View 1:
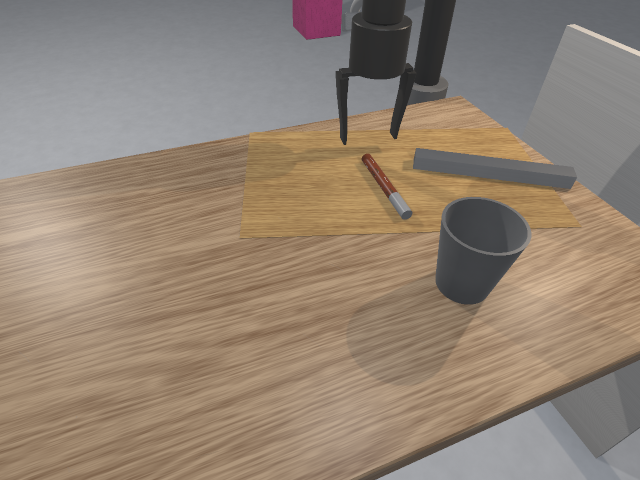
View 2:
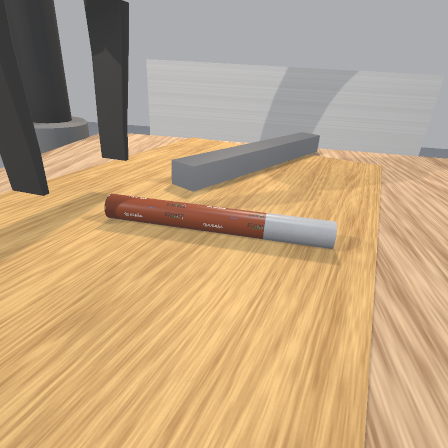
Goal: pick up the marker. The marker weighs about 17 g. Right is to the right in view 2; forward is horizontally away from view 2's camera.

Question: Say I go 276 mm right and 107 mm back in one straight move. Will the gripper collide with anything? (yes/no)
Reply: yes
